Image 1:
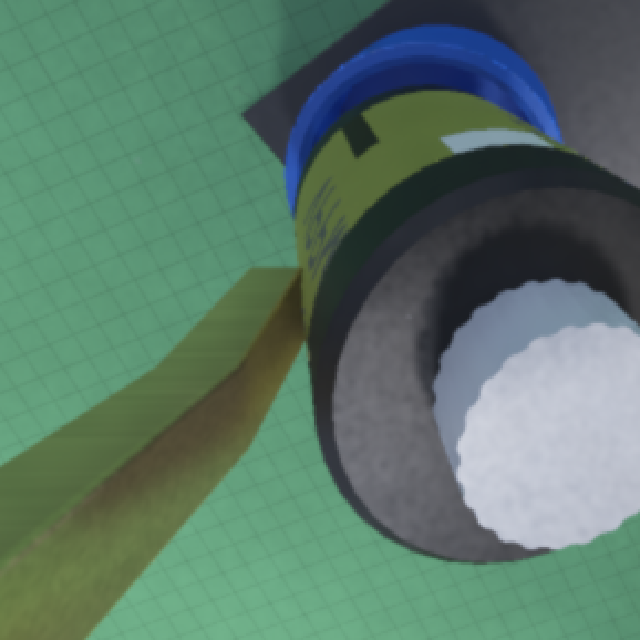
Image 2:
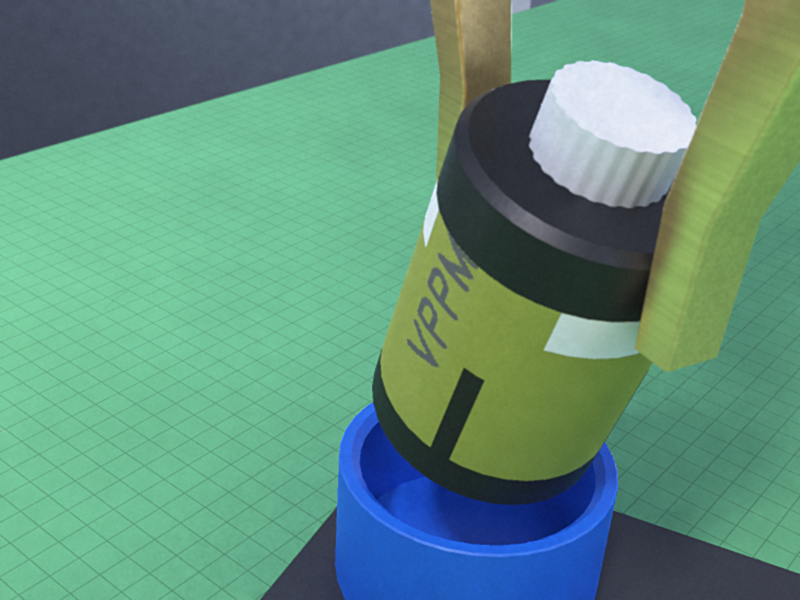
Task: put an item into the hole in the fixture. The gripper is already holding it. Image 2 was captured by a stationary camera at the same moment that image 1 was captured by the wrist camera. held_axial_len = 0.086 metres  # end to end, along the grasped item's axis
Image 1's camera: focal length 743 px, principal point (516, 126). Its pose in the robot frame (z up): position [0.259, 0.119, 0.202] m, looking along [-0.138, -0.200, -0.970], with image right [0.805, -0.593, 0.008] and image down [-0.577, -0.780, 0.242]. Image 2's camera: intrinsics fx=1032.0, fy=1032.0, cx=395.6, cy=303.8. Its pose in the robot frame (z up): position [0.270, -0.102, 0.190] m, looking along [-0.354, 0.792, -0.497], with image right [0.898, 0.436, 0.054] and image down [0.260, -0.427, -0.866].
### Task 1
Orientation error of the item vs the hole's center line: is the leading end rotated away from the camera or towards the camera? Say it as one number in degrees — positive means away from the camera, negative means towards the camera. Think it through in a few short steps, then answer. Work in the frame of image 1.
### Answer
Leading end at (422, 206)
50 mm back along its center line: (486, 301)
If it were straight, that would be at (384, 321)
The difference has a component of 41.1 px towards the camera
At about 5.99 px/mm, that's 41.1 / 5.99 = 6.9 mm
Its tail end leans asin(6.9 / 50) = 8° that way, so its leading end points away from the camera
=> 8
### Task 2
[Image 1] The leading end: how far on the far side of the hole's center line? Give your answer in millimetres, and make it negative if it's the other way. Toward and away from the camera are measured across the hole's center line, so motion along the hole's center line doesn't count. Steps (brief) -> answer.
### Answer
Image 1: leading end at (422, 206), hole at (426, 183)
Image 2: leading end at (483, 410), hole at (478, 456)
Let g be the gap along the axis, d the offset away from image 1's camera, and s the offset to the right in image 1
s ≈ 0.8 mm
In image 1 it looks 4.9 mm out along the axis: 0.33 g + 0.94 d - 0.01 s = 4.9
In image 2 it looks 10.6 mm out along the axis: 0.79 g - 0.17 d - 0.59 s = 10.6
Solving: g = 14.1 mm, d = 0.3 mm
=> 0.3
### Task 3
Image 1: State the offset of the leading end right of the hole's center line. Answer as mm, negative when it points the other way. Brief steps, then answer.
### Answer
Leading end at (422, 206), hole at (426, 183)
Gap along the axis ≈ 14.0 mm
Pushed straight in, it lands at (429, 185)
Its miss has a component of 3.4 px right
Scale that way ≈ 4.28 px/mm
Offset = 3.4 / 4.28 = 0.8 mm
=> 0.8
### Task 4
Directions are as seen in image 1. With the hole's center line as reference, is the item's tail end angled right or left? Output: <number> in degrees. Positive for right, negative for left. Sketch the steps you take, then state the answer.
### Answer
Leading end at (422, 206)
50 mm back along its center line: (486, 301)
If it were straight, that would be at (384, 321)
The difference has a component of 90.3 px right
At about 6.56 px/mm, that's 90.3 / 6.56 = 13.8 mm
Its tail end leans asin(13.8 / 50) = 16° that way, so its leading end points left
=> 16
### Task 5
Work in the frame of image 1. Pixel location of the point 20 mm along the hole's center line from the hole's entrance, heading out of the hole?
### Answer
(416, 214)
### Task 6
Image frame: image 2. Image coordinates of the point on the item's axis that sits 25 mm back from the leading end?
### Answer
(516, 338)
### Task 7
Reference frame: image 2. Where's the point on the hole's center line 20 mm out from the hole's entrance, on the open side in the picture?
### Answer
(486, 387)
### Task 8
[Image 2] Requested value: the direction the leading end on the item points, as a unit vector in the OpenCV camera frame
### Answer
[-0.23, 0.69, 0.69]
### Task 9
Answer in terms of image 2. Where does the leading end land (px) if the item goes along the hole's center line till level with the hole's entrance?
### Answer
(477, 458)
